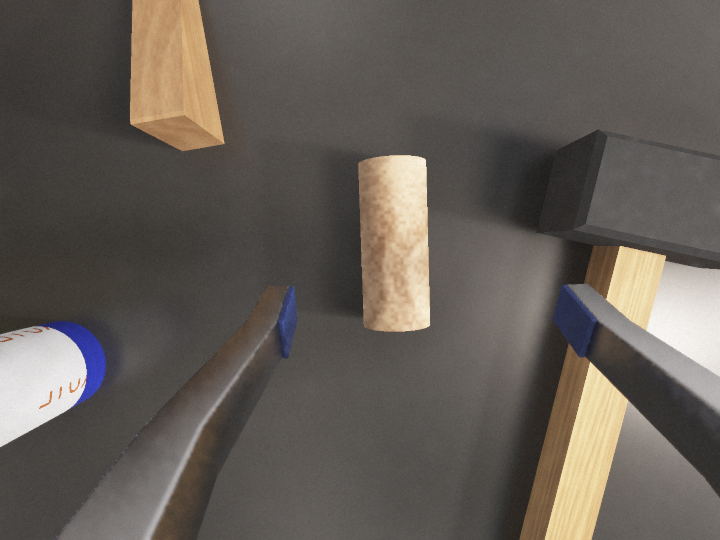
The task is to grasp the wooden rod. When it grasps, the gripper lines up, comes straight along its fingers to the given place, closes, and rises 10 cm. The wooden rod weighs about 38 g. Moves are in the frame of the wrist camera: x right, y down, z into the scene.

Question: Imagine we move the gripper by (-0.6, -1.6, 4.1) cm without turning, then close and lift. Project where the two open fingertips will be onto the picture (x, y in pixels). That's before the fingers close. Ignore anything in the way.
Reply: (297, 260) and (497, 259)

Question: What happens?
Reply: It slips out as the fingers close.

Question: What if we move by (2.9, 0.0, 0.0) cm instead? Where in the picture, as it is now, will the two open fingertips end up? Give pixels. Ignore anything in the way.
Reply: (381, 303) and (643, 302)

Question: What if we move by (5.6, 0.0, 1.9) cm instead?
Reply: (448, 299) and (677, 298)

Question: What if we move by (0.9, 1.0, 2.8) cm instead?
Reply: (327, 323) and (544, 322)

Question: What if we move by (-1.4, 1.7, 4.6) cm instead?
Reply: (282, 331) and (476, 330)

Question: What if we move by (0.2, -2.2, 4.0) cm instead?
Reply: (315, 245) and (515, 243)

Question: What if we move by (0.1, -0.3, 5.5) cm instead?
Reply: (315, 287) and (501, 286)

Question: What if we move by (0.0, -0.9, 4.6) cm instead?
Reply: (312, 275) and (507, 274)
